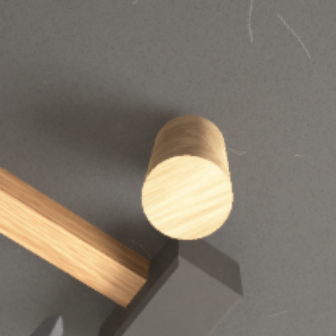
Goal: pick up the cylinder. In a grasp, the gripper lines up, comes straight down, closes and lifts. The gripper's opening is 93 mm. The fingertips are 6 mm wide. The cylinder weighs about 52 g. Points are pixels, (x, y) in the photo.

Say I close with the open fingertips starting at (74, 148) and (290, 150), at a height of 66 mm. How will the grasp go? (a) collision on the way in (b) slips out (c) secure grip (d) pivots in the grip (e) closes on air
b
